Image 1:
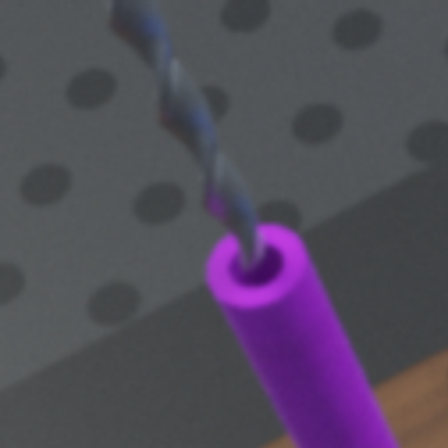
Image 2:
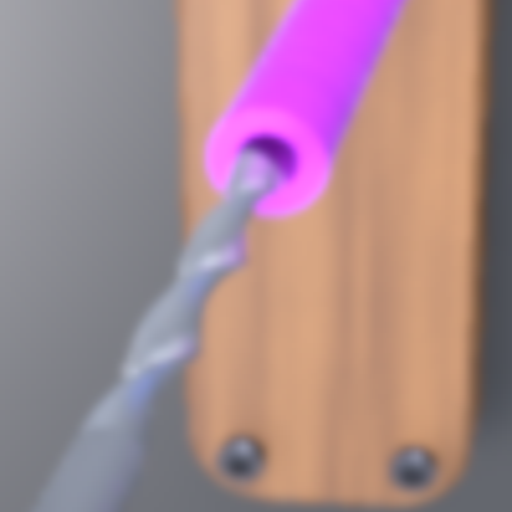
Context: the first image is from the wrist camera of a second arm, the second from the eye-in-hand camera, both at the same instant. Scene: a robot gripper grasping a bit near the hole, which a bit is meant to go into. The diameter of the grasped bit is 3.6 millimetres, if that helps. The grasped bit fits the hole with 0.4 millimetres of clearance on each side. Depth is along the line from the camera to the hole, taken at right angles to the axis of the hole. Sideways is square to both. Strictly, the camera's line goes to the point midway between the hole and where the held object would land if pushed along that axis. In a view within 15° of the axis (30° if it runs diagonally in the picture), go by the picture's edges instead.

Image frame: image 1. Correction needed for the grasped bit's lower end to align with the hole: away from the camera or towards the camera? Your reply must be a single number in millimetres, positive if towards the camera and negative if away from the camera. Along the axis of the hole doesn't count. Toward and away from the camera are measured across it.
0.0
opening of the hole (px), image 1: [256, 265]
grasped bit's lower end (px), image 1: [252, 251]
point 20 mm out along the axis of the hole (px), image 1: [163, 80]
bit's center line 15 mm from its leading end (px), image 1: [183, 114]
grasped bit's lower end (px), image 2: [261, 169]
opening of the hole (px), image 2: [267, 161]
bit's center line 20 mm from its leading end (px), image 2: [165, 351]
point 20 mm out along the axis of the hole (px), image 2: [173, 338]
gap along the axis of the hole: 1.5 mm
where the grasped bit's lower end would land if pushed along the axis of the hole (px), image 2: [267, 159]
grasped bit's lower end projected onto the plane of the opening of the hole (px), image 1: [258, 264]
